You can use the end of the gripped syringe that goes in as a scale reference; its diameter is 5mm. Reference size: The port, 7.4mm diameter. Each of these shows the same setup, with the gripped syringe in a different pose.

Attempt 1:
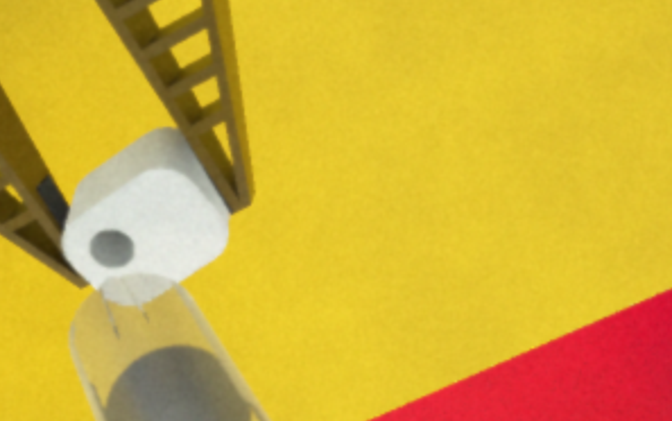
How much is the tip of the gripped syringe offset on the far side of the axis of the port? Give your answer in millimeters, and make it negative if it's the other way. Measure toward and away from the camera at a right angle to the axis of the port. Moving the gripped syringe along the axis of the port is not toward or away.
-2.7

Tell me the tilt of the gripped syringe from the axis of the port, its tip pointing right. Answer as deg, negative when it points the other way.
-16
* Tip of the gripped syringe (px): (113, 288)
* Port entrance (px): (112, 249)
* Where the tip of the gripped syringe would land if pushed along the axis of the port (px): (122, 236)
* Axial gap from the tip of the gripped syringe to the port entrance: 15.3 mm

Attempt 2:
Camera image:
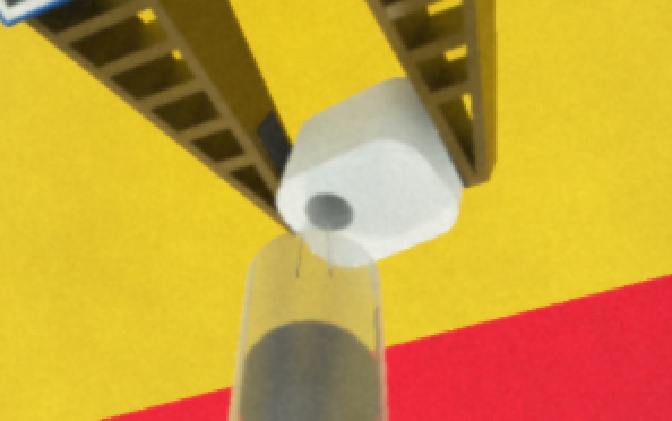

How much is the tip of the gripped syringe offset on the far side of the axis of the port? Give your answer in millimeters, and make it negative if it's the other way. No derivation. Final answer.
+2.6

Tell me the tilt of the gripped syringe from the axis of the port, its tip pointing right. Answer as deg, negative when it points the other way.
-7
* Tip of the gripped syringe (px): (315, 228)
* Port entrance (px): (329, 212)
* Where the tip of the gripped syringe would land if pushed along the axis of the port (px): (317, 222)
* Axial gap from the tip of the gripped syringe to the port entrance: 1.4 mm

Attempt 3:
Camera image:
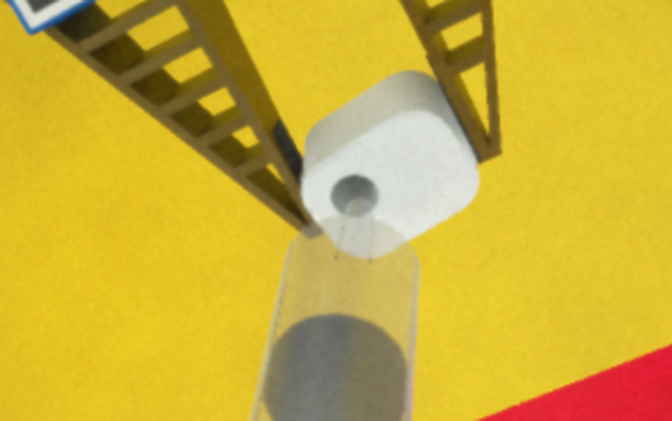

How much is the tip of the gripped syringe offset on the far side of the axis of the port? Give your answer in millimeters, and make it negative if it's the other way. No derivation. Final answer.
-1.8

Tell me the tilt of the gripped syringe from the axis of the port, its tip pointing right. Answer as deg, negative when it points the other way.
+5
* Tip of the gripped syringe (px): (360, 209)
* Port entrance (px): (354, 196)
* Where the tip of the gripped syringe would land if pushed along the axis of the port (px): (359, 185)
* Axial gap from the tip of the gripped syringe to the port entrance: 7.5 mm

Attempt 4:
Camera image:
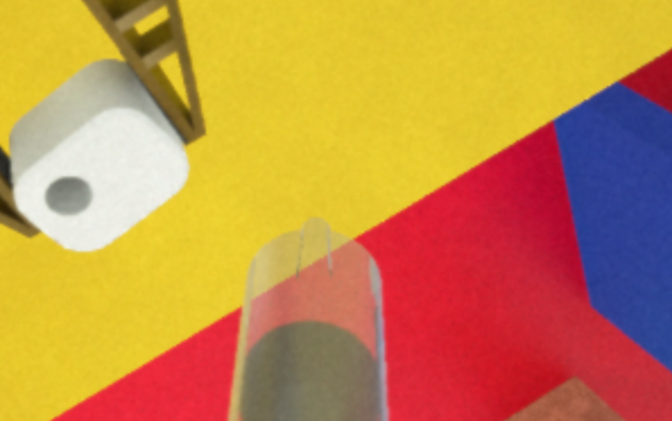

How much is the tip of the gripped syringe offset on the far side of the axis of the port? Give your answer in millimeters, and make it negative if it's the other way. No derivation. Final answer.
+6.4

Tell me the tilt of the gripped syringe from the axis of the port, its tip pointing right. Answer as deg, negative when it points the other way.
+14
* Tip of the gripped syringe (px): (315, 228)
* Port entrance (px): (69, 196)
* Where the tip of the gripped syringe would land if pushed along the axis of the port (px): (290, 168)
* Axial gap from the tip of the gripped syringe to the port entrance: 16.2 mm

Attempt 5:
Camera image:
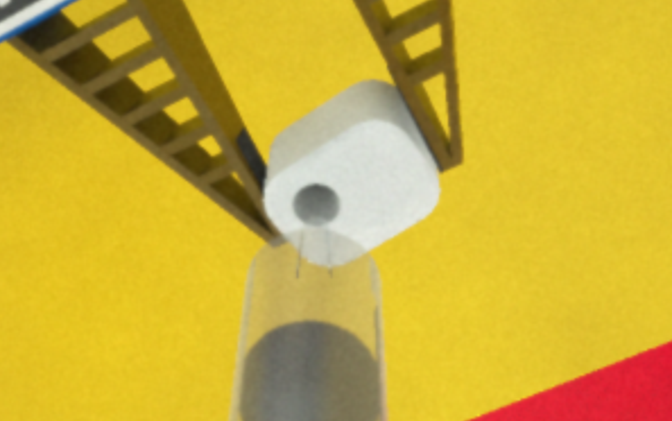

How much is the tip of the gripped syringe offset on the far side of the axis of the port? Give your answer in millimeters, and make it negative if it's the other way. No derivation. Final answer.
0.0

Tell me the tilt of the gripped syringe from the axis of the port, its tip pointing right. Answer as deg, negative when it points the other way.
0
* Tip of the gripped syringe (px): (315, 228)
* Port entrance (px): (316, 205)
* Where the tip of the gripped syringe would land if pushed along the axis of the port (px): (316, 205)
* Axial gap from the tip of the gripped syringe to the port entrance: 7.1 mm

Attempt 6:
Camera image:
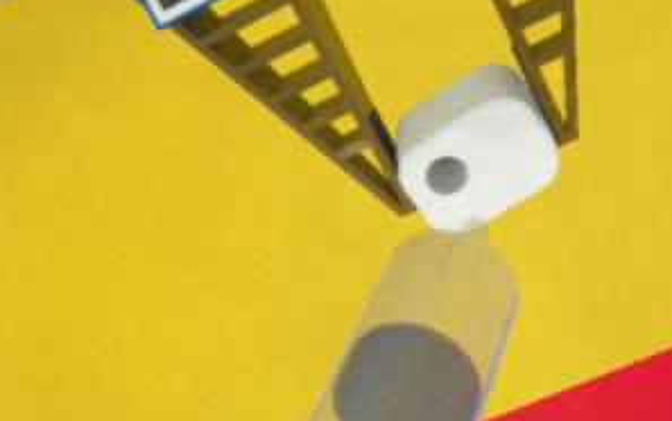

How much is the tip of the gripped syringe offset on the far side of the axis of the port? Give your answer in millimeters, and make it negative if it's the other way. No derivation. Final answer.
-6.4

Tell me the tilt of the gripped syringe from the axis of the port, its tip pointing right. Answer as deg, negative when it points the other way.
+18
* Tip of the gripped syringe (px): (476, 228)
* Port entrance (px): (446, 175)
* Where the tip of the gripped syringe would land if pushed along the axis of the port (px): (458, 138)
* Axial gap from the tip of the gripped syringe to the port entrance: 30.2 mm

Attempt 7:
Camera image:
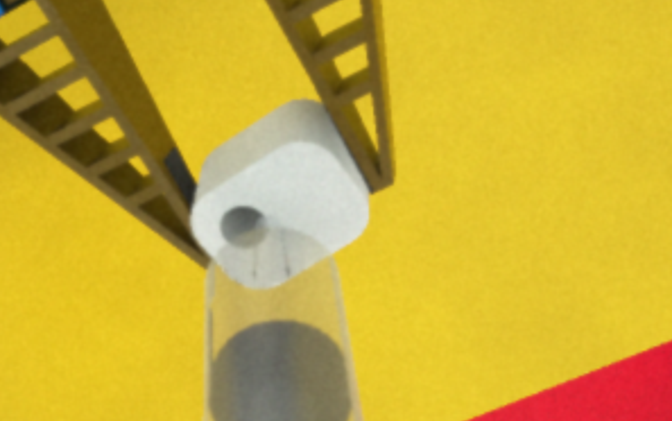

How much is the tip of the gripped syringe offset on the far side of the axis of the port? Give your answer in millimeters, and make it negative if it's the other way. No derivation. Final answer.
-1.9

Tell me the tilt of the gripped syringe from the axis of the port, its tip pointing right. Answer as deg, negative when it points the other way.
-5
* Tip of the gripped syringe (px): (268, 227)
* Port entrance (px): (244, 227)
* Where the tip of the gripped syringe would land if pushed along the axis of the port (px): (269, 219)
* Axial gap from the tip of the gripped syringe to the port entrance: 2.3 mm
